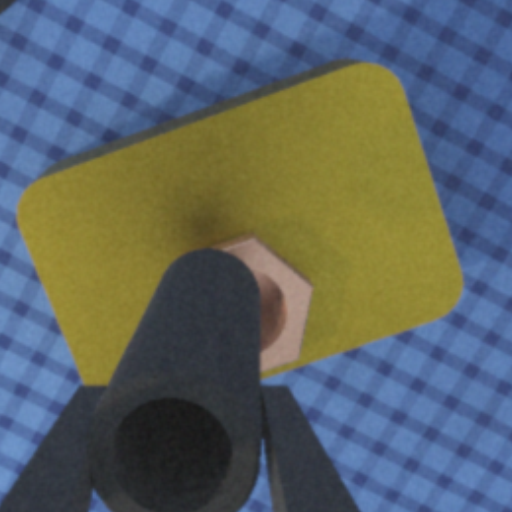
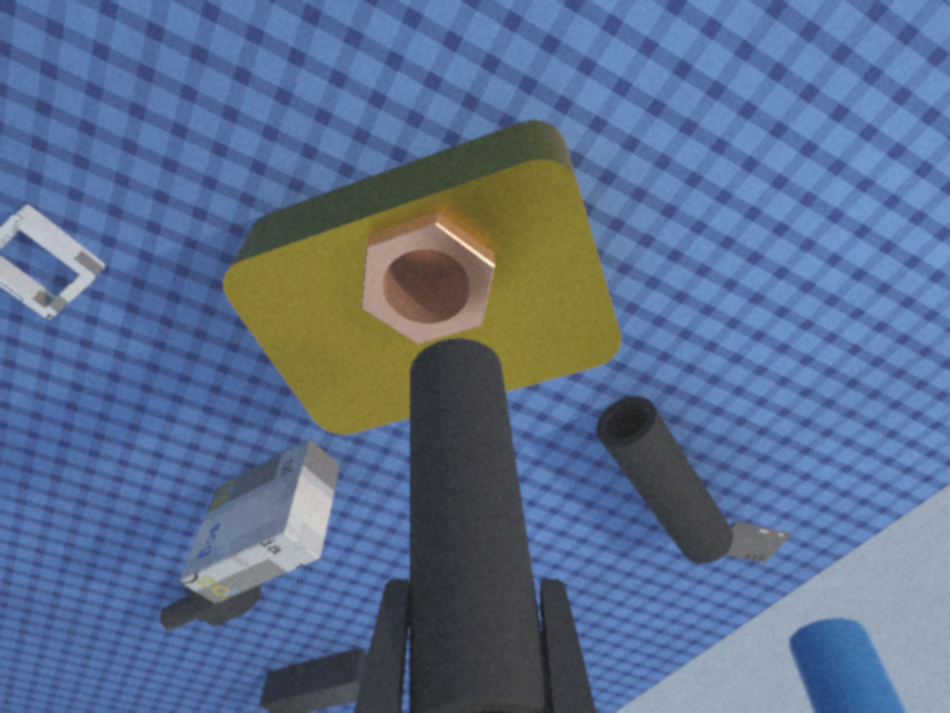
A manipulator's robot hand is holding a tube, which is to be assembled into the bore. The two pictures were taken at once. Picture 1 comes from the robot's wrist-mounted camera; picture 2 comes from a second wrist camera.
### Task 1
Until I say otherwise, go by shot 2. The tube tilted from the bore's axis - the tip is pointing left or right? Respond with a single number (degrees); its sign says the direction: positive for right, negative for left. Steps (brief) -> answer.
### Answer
Tip at x=456, y=373
50 mm back along its center line: x=467, y=524
If it were straight, that would be at x=451, y=516
The difference has a component of 16.9 px right
At about 4.42 px/mm, that's 16.9 / 4.42 = 3.8 mm
Its tail end leans asin(3.8 / 50) = 4° that way, so its tip points left
Final answer: -4
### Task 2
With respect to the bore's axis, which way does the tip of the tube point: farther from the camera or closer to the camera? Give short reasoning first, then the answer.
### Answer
If it were straight, the tube would be seen about 40° from end-on
It's seen about 43° from end-on
Its tail end leans 43 - 40 = 3° farther from the camera, so its tip points closer to the camera
Final answer: closer
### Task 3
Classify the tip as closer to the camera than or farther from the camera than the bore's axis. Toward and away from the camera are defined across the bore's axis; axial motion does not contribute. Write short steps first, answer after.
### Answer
Shot 2: tip at x=456, y=373, bore at x=426, y=288
Shot 1: tip at x=208, y=299, bore at x=240, y=312
Let g be the gap along the axis, d the offset away from shot 2's camera, and s the offset to the right in shot 2
s ≈ 10.3 mm
In shot 2 it looks 23.0 mm out along the axis: 0.54 g + 0.84 d - 0.04 s = 23.0
In shot 1 it looks -4.4 mm out along the axis: 0.32 g - 0.92 d - 0.22 s = -4.4
Solving: g = 25.8 mm, d = 11.3 mm
Final answer: farther
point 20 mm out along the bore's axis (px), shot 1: x=244, y=337
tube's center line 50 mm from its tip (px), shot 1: x=193, y=362
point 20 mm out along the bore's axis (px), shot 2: x=422, y=326
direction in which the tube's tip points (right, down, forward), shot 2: [-0.07, -0.67, 0.74]
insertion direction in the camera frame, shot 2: [0.00, -0.62, 0.79]
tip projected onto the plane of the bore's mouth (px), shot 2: x=457, y=321
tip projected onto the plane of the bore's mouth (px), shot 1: x=207, y=271
